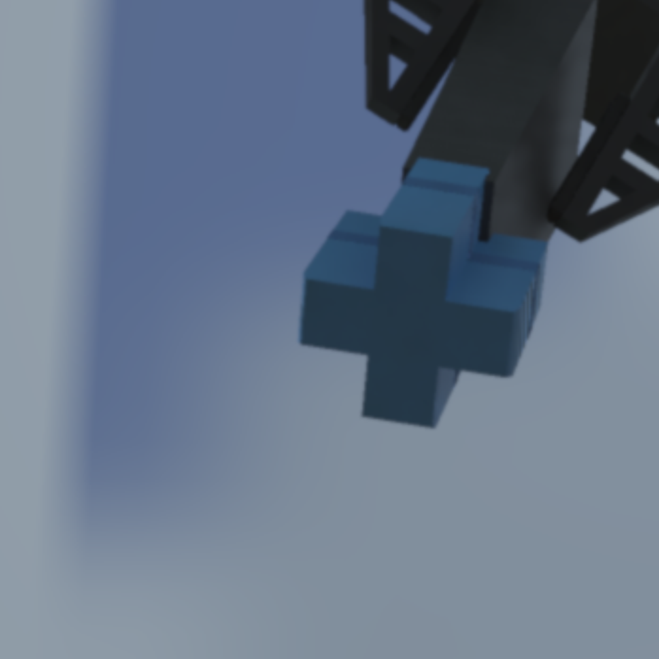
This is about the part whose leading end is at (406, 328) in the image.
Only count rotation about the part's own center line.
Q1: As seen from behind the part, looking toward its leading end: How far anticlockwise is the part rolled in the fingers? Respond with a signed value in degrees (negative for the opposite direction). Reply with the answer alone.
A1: -25
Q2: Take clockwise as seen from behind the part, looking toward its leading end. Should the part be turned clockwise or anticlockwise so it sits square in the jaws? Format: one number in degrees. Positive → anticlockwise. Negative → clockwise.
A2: 25
